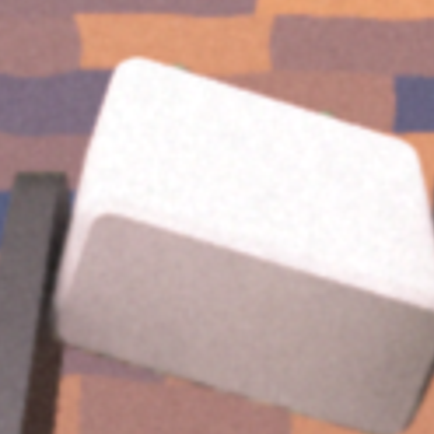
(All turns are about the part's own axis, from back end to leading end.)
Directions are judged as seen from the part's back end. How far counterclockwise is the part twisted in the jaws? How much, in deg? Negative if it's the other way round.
-19
